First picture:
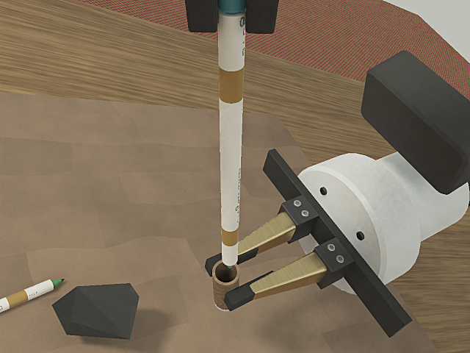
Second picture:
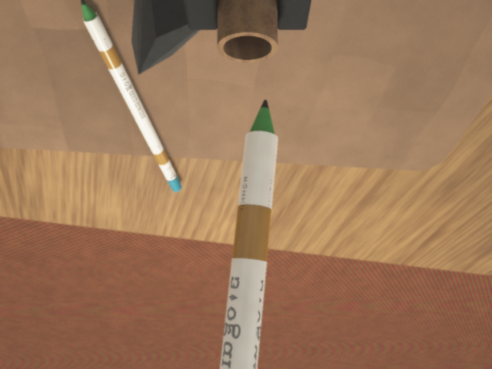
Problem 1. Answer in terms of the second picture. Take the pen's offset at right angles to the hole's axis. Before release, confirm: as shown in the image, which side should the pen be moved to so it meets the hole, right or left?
Left
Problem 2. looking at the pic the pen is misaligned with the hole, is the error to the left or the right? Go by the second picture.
to the right
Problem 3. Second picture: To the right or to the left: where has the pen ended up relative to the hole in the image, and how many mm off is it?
To the right, 4.1 mm
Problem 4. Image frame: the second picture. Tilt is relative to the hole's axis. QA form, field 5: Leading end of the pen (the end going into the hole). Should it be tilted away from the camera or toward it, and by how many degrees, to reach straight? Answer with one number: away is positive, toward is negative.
-3°
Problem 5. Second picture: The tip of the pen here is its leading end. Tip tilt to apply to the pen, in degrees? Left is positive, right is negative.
+6°
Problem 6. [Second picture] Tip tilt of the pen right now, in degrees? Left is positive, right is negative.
-6°
